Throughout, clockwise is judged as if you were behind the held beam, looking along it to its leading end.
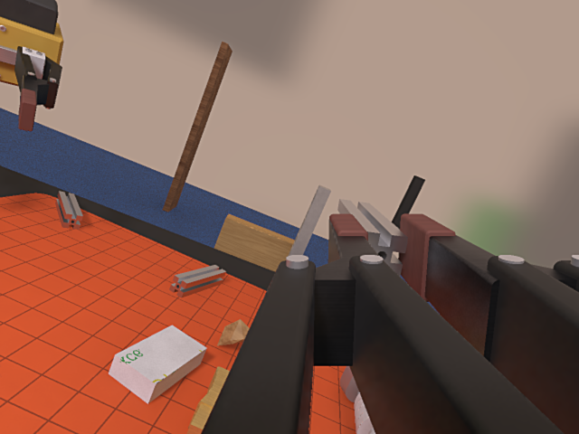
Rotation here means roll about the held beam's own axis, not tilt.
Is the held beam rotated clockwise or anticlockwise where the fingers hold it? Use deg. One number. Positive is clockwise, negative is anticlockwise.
8.2
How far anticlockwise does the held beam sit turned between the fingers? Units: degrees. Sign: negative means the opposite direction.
-8.2
